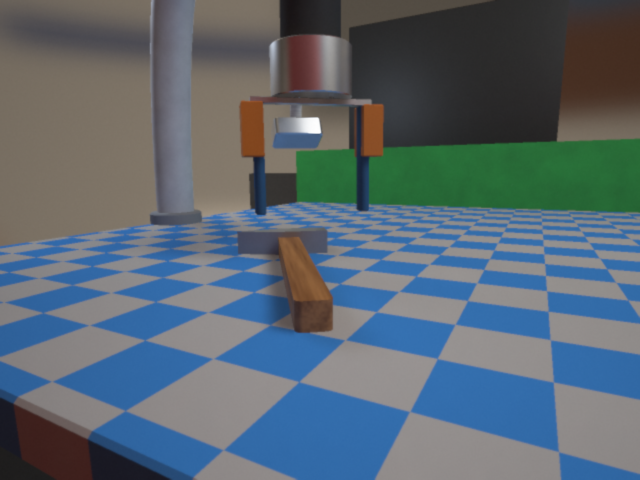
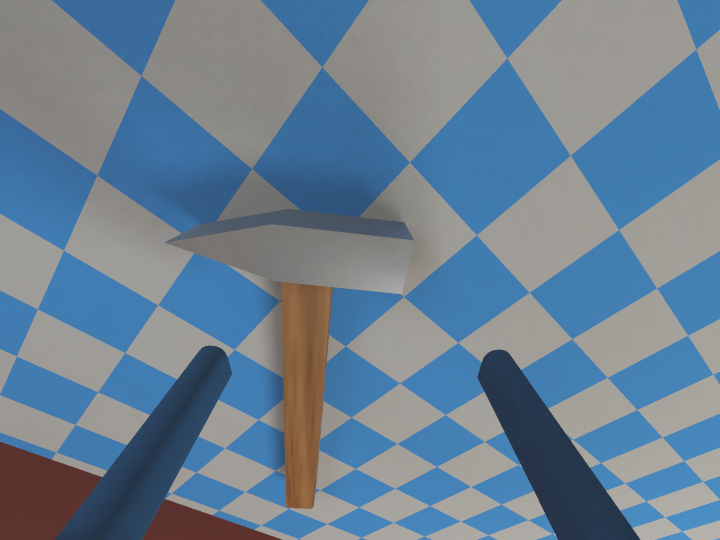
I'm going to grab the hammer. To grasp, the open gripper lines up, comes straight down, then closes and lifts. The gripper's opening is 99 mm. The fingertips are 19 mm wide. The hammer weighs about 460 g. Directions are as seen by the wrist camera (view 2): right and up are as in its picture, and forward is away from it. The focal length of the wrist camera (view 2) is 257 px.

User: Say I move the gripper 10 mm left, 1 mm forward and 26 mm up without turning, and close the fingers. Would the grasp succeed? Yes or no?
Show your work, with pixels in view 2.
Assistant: Open fingertips: (208, 294) and (453, 298)
Their height above the table: 35 mm
Way in: clear.
Between the pads: nothing. They close 10 mm short of it.
Answer: No
